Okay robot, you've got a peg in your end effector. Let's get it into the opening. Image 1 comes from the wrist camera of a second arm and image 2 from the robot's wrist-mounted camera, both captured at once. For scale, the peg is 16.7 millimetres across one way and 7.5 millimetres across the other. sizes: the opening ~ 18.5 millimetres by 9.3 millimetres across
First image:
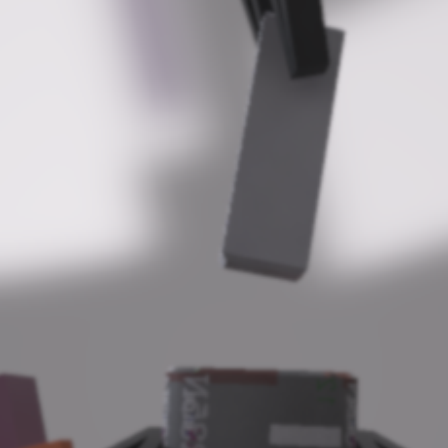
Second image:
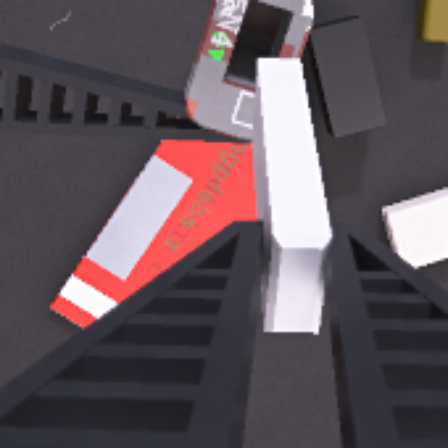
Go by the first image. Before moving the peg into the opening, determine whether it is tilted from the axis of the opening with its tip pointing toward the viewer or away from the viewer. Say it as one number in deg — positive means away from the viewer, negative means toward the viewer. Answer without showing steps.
-6
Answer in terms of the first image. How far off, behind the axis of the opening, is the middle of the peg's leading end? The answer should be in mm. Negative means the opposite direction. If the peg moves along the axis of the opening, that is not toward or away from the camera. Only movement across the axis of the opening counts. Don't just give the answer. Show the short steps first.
The first image: tip at (261, 271), opening at (245, 371)
The second image: tip at (275, 97), opening at (257, 47)
Let g be the gap along the axis, d the offset away from the first image's camera, and s the offset to the right in the first image
s ≈ 2.2 mm
In the first image it looks 19.4 mm out along the axis: 1.0 g - 0.04 d = 19.4
In the second image it looks 4.3 mm across the axis (right is positive): 1.0 d - 0.05 s = 4.3
Solving: g = 19.6 mm, d = 4.4 mm
Answer: +4.4
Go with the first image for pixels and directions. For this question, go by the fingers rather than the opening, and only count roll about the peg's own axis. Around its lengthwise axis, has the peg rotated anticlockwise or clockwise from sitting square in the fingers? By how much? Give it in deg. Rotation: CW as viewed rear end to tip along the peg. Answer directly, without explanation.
5° clockwise
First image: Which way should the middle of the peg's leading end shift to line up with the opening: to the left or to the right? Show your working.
Tip at (261, 271), opening at (245, 371)
Gap along the axis ≈ 19.6 mm
Pushed straight in, it lands at (257, 372)
Its miss has a component of 11.8 px to the right
Scale that way ≈ 5.28 px/mm
Offset = 11.8 / 5.28 = 2.2 mm
Answer: left
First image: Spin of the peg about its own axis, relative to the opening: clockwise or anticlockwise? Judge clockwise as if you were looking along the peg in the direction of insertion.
anticlockwise
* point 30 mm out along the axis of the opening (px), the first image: (251, 212)
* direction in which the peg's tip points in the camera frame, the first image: [-0.17, 0.98, -0.14]
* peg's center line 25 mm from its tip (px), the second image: (283, 174)
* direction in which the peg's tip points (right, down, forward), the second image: [-0.02, -0.52, 0.85]
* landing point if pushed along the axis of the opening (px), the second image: (277, 62)
